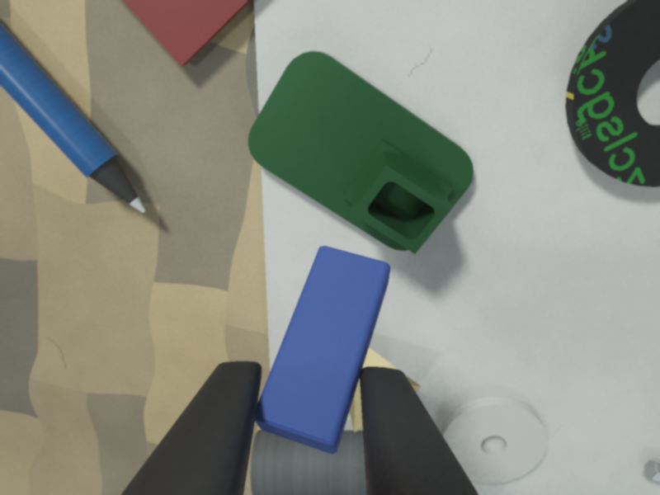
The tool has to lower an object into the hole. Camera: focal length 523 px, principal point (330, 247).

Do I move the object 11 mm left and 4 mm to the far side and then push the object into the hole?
Not yet. That move goes the wrong way. Swing the object's rear end 19.5° right and 33.8° to the near side, pivoting on its leading end. Roll it 28.0° clockwise, as seen from its rear end. Move the object 11 mm right and 4 mm to the far side. Then guide it straight in.
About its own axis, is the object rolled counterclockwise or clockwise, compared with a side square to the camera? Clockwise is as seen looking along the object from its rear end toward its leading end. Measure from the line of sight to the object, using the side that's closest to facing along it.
Counterclockwise
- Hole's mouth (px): (401, 211)
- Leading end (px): (354, 264)
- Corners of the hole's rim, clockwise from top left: (388, 178), (438, 211), (413, 242), (364, 211)
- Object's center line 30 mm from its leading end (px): (302, 415)
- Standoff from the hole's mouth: 38 mm
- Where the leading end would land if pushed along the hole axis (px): (356, 199)
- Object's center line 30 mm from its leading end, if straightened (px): (351, 356)
